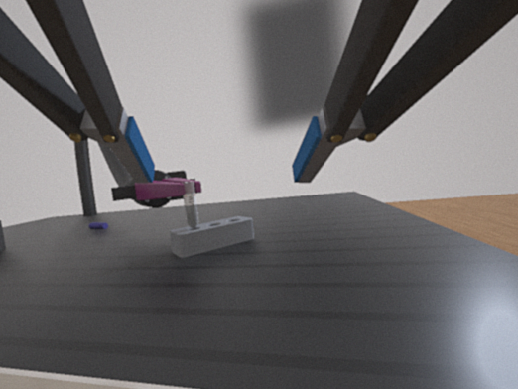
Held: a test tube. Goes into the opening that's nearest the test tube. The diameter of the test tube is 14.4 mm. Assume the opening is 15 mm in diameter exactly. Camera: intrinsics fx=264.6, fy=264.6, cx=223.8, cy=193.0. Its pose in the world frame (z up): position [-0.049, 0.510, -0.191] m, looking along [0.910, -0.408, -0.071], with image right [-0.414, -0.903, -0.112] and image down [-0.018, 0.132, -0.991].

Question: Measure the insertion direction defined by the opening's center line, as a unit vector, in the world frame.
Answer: [0.00, 0.00, -1.00]
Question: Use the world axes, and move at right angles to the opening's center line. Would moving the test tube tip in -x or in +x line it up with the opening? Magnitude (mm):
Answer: Can't tell exactly from this view: somewhere between 11.0 mm -x and 4.0 mm +x. I'd look again from closer, or from another side.
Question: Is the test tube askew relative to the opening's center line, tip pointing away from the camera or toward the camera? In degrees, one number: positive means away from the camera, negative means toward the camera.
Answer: 0
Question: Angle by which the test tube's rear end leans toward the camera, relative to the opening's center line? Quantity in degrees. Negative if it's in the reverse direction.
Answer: 0
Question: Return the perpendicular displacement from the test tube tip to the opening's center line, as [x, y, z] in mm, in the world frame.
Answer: [0.0, 0.0, 0.0]
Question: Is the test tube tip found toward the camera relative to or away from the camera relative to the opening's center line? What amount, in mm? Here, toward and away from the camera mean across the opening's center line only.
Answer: Unclear from this view: probably between 15.0 mm toward and 10.0 mm away. A closer look or another angle would help.
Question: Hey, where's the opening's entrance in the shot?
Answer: (193, 228)
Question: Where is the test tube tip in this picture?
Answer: (193, 228)
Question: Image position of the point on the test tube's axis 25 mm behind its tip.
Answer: (190, 206)
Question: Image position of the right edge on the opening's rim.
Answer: (199, 228)
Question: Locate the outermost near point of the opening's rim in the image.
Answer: (193, 230)
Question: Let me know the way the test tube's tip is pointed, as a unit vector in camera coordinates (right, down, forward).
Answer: [0.11, 0.99, 0.07]
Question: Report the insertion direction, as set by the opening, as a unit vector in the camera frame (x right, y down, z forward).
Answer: [0.11, 0.99, 0.07]
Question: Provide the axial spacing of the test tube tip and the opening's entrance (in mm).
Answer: 1.1 mm
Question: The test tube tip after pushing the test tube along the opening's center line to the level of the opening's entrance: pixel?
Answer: (193, 229)
